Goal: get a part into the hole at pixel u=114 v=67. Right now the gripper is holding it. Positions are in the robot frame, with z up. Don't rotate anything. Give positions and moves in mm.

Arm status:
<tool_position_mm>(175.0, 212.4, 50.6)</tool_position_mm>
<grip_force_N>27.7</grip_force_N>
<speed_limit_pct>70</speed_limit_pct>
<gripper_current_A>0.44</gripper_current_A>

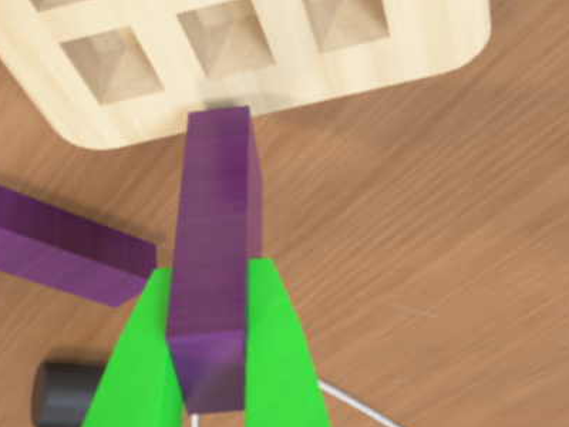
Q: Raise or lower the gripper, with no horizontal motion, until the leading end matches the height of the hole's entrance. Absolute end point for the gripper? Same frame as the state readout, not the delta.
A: (175.0, 212.4, 44.7)
